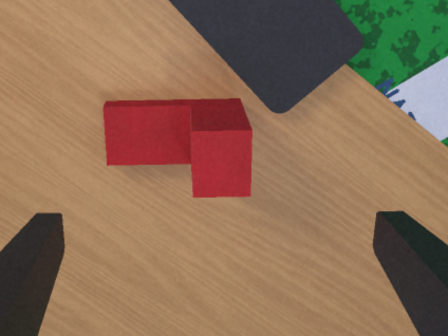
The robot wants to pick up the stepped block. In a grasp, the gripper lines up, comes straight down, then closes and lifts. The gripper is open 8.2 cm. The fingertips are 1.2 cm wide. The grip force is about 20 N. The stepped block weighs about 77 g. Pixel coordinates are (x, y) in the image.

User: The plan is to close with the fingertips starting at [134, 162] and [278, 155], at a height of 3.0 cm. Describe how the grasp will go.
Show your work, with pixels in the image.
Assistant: Way in: clear.
The fingers overlap it by 2.4 cm from their tips.
Width at the pads: 3.0 cm
Once gripped, the pads press on it head-on.
Weight: about 77 g
Center of mass: [198, 141], 1.4 cm horizontally from the middle of where it's gripped
The pads can hold that.
Answer: It's held firmly, and lifts cleanly.
